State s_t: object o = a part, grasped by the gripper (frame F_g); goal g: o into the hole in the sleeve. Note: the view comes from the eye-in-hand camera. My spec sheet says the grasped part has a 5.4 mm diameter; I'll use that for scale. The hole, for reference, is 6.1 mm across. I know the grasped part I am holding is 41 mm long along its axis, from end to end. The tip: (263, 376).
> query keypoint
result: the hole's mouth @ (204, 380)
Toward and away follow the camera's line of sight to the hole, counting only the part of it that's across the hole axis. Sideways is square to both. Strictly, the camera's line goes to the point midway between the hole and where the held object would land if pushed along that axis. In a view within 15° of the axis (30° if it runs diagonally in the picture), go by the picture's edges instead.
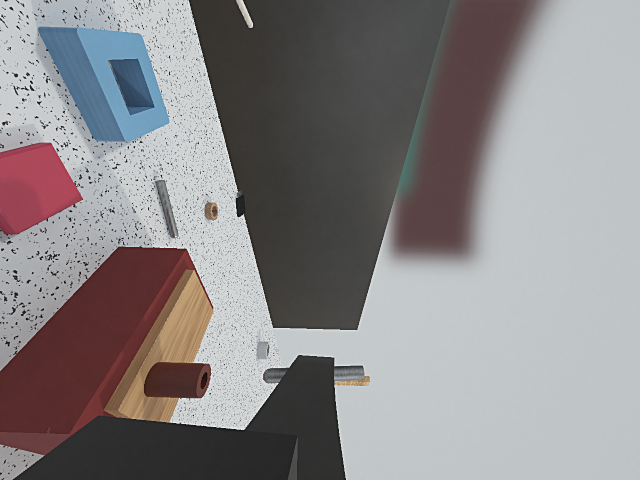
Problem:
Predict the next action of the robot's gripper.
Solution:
Tilt the part's back end 3.3° down in the image and 4.5° toward the camera, pivoting on its tip. Move the part 0.2 cm down in the image and 0.3 cm away from the camera. Then guide it straight in.

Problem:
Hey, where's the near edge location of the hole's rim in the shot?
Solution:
(201, 380)

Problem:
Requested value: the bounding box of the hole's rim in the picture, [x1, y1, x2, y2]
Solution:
[200, 371, 207, 389]

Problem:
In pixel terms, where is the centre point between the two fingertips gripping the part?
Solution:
(316, 369)

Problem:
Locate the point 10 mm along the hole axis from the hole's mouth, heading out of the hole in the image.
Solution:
(228, 381)

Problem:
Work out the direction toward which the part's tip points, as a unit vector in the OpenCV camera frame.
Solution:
[-1.00, -0.02, -0.10]

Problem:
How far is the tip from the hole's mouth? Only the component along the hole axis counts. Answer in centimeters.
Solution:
2.4 cm

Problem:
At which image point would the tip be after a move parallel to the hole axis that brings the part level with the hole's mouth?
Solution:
(202, 374)

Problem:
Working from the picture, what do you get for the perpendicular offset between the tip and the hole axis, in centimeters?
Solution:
0.4
